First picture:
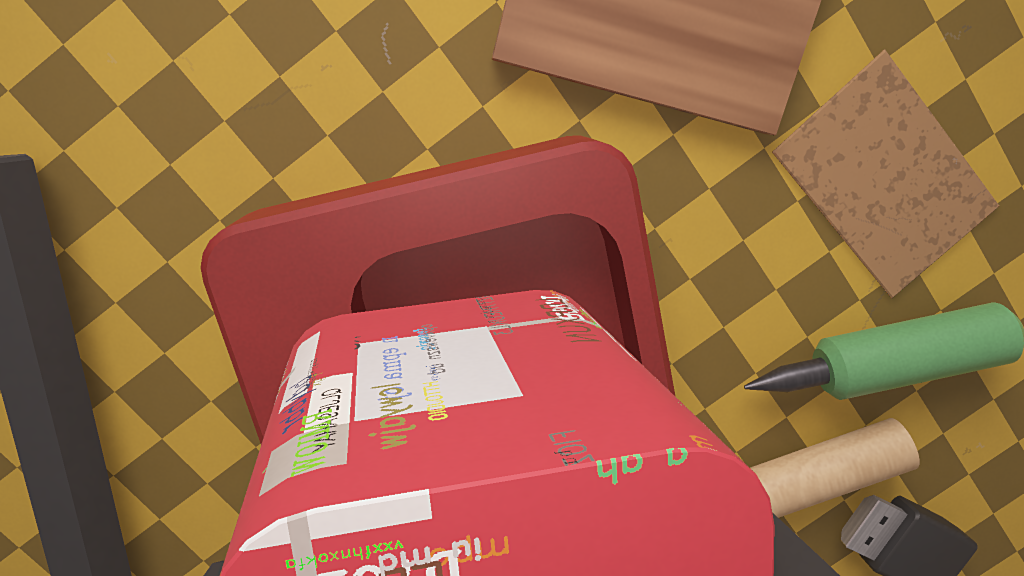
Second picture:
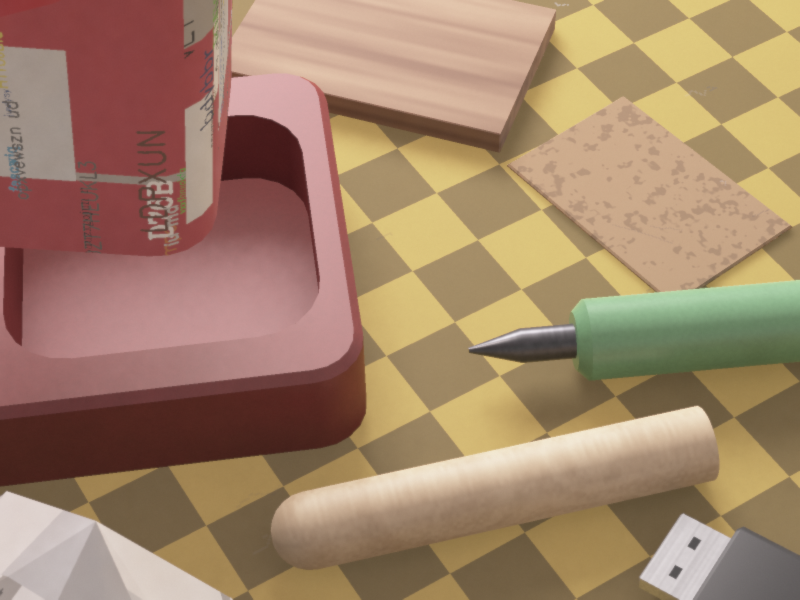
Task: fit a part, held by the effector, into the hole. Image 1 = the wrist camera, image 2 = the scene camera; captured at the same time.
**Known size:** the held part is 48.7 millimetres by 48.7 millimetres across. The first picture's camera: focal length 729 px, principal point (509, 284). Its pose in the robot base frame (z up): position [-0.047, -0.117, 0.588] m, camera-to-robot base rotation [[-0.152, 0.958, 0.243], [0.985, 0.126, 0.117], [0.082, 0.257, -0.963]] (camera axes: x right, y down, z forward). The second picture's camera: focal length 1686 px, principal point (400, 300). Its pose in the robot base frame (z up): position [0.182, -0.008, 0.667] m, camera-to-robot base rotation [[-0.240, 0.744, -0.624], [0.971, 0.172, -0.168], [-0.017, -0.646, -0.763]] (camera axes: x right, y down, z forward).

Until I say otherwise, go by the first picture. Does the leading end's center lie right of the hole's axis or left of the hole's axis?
left
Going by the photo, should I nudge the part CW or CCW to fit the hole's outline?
Nudge it 8° CCW.
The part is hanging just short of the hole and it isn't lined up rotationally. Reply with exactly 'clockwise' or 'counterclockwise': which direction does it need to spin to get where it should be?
counterclockwise
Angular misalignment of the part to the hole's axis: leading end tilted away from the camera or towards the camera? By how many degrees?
0 deg
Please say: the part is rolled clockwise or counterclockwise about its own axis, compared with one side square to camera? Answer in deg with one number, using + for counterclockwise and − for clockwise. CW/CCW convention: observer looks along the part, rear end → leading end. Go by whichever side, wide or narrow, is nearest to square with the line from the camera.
-7
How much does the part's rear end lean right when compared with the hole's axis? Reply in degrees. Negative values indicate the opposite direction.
6
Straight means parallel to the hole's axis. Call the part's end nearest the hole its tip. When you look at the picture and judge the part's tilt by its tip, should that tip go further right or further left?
The tip should go further right.
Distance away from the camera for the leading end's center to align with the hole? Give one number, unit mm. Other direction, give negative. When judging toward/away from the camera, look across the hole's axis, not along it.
-3
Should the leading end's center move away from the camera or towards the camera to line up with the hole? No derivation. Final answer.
towards
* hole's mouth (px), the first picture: (505, 362)
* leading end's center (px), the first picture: (455, 444)
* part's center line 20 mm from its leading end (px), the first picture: (471, 510)
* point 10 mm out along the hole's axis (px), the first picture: (509, 381)
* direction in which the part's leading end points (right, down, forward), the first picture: [-0.18, -0.24, 0.95]
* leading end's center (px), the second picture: (71, 138)
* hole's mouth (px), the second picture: (158, 229)
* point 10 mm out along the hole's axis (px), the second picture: (151, 188)
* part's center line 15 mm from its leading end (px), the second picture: (65, 67)
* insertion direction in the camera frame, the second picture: [0.02, 0.65, 0.76]
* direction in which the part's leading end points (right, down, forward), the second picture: [-0.09, 0.65, 0.76]
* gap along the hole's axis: 25 mm
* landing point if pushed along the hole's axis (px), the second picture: (95, 244)
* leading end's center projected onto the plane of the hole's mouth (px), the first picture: (454, 384)
